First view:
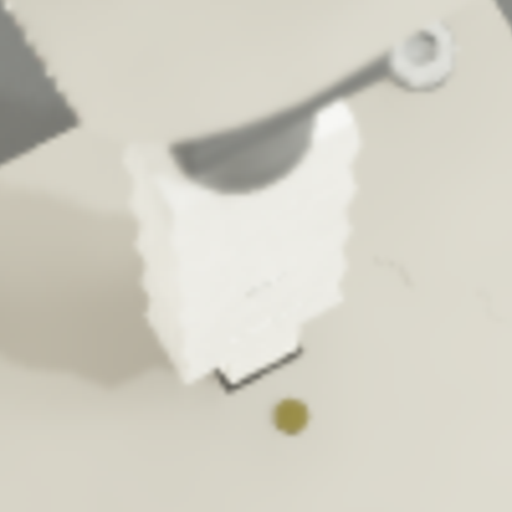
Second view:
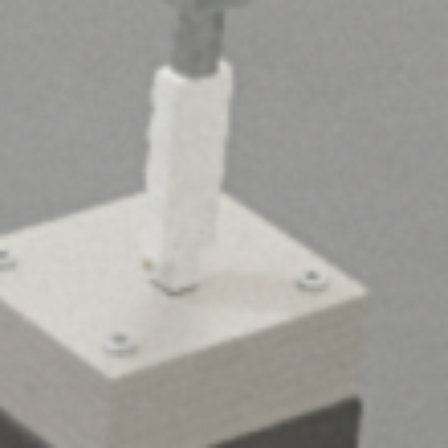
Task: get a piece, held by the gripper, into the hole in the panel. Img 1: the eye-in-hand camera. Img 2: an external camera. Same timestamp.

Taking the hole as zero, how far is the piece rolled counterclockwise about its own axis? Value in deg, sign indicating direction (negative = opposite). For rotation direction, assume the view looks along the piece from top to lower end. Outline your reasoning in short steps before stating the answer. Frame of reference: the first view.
Across its lower end, its midline runs from [211, 353] to [278, 317]
Matched to the hole, that would run from [211, 353] to [278, 317]
So it's rolled about 0°
Final answer: 0
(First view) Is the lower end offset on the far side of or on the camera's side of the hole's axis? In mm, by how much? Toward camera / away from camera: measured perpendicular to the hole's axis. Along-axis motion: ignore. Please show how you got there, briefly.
The first view: lower end at [245, 335], hole at [244, 336]
The second view: lower end at [174, 282], hole at [174, 283]
Let g be the gap along the axis, d the offset away from the first view's camera, and s the offset to the right in the first view
s ≈ 0.0 mm
In the first view it looks 0.1 mm out along the axis: 0.28 g + 0.96 d = 0.1
In the second view it looks 0.1 mm out along the axis: 0.87 g - 0.48 d - 0.1 s = 0.1
Solving: g = 0.1 mm, d = 0.1 mm
Final answer: far side, 0.1 mm
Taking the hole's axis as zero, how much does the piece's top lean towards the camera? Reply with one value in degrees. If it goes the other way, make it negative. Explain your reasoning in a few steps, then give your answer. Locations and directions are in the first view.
If it were straight, the piece would be seen about 16° from end-on
It's seen about 17° from end-on
Its top leans 17 - 16 = 1° away from the camera, so its lower end points towards the camera
Final answer: -1
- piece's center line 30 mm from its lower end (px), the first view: [242, 139]
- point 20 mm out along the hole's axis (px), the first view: [243, 217]
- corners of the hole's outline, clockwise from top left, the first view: [189, 320], [259, 283], [299, 352], [229, 390]
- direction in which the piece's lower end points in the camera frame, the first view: [-0.08, 0.10, 0.99]
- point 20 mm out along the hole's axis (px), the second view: [187, 147]
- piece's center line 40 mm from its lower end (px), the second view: [200, 7]
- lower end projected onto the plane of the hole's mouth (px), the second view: [174, 283]
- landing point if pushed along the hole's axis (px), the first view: [245, 336]
